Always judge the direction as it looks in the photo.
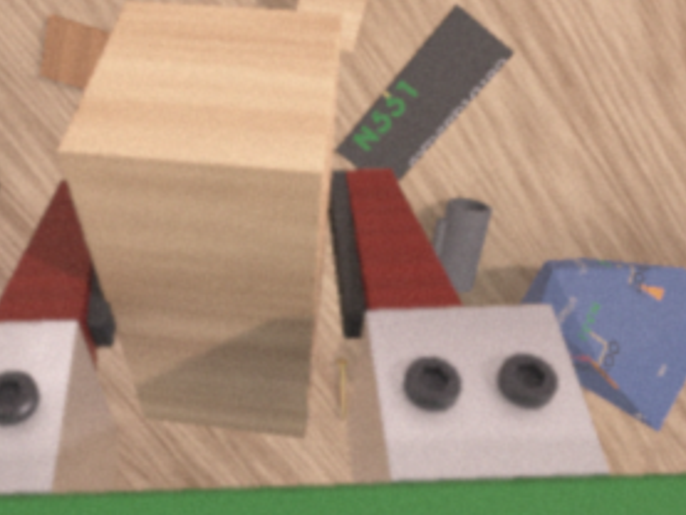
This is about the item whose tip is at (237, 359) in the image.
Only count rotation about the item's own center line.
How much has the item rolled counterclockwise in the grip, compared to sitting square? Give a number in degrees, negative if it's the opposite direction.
-10
